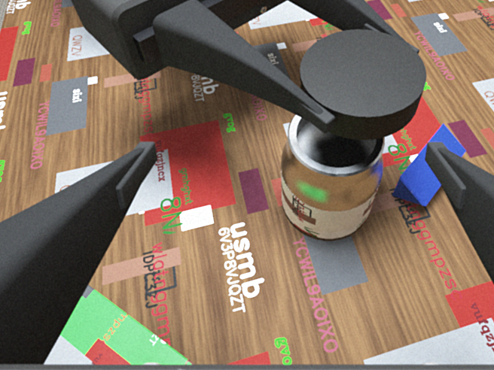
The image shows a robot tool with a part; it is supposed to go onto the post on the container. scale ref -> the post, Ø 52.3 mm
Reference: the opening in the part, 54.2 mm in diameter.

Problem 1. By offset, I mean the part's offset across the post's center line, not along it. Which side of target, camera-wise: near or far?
Far.
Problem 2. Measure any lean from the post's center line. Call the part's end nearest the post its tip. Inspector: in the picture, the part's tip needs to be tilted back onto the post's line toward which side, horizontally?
Left
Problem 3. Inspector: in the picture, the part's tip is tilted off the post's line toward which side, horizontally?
Right
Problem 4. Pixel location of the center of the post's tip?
(336, 133)
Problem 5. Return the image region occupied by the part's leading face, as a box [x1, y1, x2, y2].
[301, 54, 418, 139]
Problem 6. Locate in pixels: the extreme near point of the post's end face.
(328, 172)
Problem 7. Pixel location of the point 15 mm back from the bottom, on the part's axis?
(361, 71)
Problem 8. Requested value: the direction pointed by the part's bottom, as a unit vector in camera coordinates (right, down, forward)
[0.04, 0.62, 0.78]
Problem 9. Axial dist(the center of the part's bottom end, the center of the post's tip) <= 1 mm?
No
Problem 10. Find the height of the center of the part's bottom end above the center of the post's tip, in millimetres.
22.6 mm
